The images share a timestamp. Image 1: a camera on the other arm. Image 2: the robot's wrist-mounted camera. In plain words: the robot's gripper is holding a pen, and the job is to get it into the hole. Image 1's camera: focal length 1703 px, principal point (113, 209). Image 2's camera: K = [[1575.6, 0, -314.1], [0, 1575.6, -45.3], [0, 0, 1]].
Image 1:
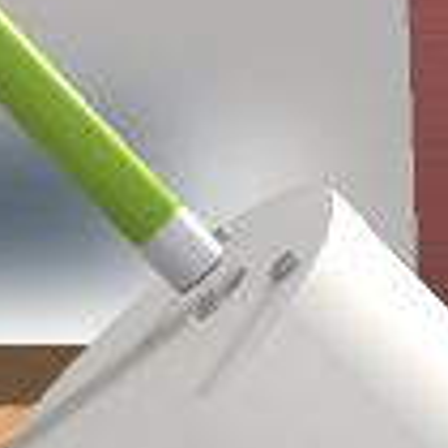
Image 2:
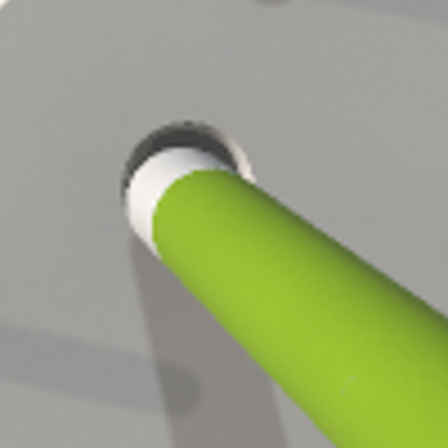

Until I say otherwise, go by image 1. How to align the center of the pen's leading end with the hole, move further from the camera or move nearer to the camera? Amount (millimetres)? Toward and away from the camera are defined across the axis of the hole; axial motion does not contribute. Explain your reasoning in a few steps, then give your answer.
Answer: Image 1: leading end at (203, 274), hole at (217, 295)
Image 2: leading end at (180, 200), hole at (187, 186)
Let g be the gap along the axis, d the offset away from image 1's camera, and s the offset downward in image 1
s ≈ -0.8 mm
In image 1 it looks 4.2 mm out along the axis: 0.97 g + 0.23 d = 4.2
In image 2 it looks 1.5 mm across the axis (down is positive): 0.97 d + 0.23 s = 1.5
Solving: g = 3.9 mm, d = 1.7 mm
=> nearer, 1.7 mm
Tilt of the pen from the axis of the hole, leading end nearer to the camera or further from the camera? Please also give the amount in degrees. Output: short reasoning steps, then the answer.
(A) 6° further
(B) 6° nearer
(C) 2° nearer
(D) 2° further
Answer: If it were straight, the pen would be seen about 78° from end-on
It's seen about 80° from end-on
Its rear end leans 80 - 78 = 2° further from the camera, so its leading end points nearer to the camera
=> C
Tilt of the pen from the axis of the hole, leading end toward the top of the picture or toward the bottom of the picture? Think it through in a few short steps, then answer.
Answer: Leading end at (203, 274)
30 mm back along its center line: (80, 143)
If it were straight, that would be at (77, 147)
The difference has a component of 5.0 px toward the top of the picture
At about 6.09 px/mm, that's 5.0 / 6.09 = 0.8 mm
Its rear end leans asin(0.8 / 30) = 2° that way, so its leading end points toward the bottom of the picture
=> down
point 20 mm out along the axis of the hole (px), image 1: (133, 211)
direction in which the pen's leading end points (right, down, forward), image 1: [0.69, 0.72, 0.11]
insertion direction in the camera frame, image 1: [0.70, 0.70, 0.15]
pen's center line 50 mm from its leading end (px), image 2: (368, 362)
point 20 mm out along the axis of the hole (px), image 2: (257, 230)
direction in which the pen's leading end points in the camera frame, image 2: [0.07, -0.06, 1.00]
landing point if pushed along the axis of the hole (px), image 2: (168, 192)
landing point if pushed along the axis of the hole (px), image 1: (219, 290)
